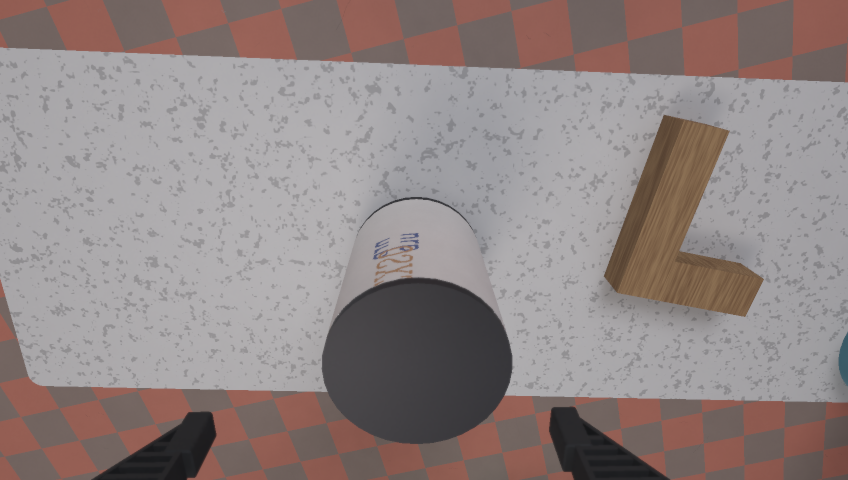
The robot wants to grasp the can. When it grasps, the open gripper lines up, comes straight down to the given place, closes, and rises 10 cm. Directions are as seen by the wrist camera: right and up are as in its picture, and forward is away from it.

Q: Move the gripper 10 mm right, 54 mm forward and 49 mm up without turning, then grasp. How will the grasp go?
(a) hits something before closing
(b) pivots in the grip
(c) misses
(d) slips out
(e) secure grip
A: d

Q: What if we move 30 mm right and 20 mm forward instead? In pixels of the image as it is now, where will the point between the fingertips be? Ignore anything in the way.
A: (477, 400)
